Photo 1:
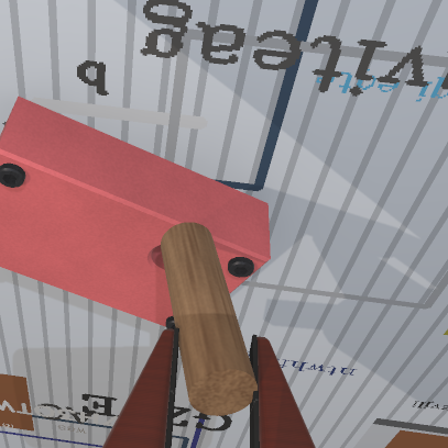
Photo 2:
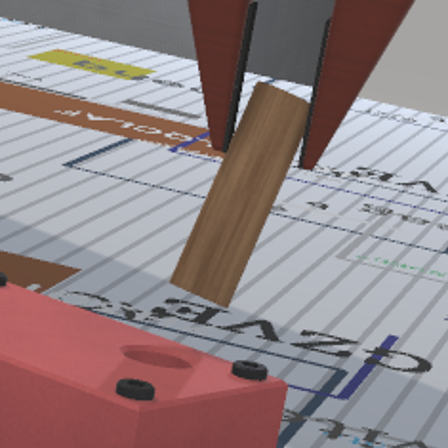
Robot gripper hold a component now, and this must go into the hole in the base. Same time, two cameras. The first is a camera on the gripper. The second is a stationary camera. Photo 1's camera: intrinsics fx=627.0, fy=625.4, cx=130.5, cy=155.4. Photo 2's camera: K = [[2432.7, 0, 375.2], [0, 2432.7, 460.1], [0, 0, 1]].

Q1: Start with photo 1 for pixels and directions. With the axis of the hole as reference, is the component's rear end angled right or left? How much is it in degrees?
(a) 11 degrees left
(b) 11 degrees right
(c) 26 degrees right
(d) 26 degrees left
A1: b

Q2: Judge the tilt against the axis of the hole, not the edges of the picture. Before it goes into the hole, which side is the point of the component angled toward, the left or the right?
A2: It's angled toward the left.

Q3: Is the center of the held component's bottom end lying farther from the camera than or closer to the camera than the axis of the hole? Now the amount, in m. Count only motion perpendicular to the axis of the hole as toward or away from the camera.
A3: closer, 0.0191 m

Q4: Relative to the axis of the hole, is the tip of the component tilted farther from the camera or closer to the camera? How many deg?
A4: farther, 14 degrees
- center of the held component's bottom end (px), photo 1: [186, 243]
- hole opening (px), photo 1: [175, 260]
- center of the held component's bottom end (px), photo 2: [198, 295]
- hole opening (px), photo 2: [158, 356]
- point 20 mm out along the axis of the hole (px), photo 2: [177, 252]
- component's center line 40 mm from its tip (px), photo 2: [282, 104]
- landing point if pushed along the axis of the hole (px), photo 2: [190, 339]
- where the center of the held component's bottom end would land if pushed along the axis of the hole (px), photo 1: [188, 215]

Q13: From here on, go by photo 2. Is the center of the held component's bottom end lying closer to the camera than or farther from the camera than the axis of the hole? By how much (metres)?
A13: farther, 0.0185 m

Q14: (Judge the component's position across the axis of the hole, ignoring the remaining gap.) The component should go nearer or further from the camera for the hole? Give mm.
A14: Nearer, 18.5 mm.
